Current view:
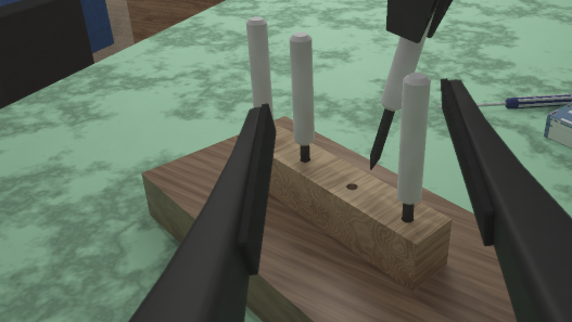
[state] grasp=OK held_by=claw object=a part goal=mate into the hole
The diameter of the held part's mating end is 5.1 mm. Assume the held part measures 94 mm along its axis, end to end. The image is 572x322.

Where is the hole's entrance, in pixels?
(352, 186)

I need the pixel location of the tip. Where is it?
(371, 169)

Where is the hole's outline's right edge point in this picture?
(357, 186)

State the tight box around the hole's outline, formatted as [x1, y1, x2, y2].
[346, 183, 357, 190]

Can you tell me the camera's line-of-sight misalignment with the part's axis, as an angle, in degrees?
59°

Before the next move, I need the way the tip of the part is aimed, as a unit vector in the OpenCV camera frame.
[-0.24, 0.87, 0.44]

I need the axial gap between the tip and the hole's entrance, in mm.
10 mm

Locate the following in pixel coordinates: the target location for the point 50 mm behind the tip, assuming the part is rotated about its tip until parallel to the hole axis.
(373, 74)

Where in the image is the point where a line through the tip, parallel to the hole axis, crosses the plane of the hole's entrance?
(370, 186)

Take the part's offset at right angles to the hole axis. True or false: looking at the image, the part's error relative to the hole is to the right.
True

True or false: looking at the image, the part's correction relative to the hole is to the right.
False

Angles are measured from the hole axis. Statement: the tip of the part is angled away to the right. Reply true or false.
false

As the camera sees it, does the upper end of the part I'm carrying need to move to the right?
No
